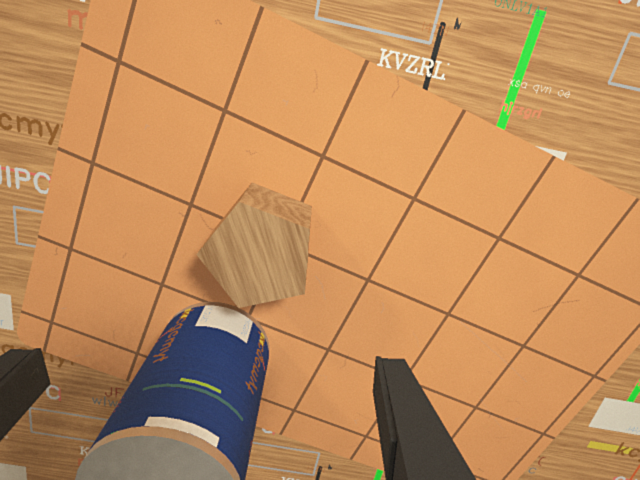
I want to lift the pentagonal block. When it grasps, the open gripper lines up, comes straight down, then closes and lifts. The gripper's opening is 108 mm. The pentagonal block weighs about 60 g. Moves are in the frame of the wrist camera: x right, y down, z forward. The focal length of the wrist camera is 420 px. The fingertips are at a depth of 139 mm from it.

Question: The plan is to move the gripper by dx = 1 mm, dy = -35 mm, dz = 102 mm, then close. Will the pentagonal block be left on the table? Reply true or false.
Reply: false

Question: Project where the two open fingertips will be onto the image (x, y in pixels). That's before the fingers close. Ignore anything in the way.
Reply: (163, 250) and (352, 255)

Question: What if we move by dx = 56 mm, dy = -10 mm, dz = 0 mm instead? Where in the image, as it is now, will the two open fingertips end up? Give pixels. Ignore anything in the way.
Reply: (215, 334) and (543, 342)

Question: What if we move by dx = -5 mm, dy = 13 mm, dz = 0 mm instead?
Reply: (33, 406) and (359, 414)

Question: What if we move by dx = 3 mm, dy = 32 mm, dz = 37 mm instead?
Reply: (110, 415) and (368, 422)
